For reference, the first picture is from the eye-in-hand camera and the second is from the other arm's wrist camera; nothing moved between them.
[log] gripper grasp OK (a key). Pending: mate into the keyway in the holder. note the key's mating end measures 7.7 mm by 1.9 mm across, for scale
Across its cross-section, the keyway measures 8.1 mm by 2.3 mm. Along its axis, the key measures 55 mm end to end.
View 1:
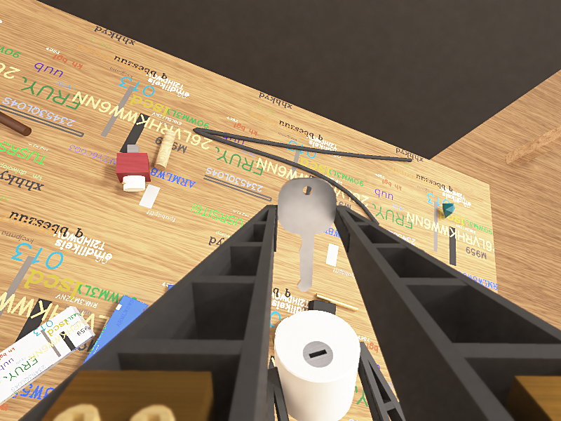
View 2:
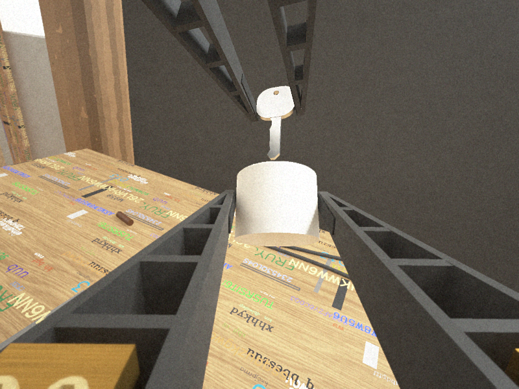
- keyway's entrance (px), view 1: [317, 353]
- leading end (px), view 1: [303, 290]
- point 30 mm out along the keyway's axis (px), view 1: [320, 303]
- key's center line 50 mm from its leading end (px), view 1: [307, 190]
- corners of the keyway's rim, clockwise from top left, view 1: [308, 354], [325, 349], [327, 353], [310, 358]
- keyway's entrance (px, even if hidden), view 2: [272, 172]
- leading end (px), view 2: [272, 158]
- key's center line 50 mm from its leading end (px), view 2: [276, 94]
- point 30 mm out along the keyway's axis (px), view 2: [272, 119]
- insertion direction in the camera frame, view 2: [-0.01, 0.95, -0.32]
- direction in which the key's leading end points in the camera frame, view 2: [-0.07, 0.90, -0.43]
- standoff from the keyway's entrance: 18 mm
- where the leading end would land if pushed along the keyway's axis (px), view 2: [272, 187]
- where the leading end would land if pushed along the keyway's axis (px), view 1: [302, 317]
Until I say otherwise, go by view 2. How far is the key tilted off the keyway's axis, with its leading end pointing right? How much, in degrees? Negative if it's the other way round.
-3
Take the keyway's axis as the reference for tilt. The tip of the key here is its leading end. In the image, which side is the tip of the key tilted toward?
Left
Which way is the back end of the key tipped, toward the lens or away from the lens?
Away from the lens
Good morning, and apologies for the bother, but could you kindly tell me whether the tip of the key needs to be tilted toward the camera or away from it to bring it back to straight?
Away
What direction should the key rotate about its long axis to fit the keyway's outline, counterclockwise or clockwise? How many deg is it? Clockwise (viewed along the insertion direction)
counterclockwise, 18°
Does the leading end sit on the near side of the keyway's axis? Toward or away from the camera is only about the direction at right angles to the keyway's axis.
no
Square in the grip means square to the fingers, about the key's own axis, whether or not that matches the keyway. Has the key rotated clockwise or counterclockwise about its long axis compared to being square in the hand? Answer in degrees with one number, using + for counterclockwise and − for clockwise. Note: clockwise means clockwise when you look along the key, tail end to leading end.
0
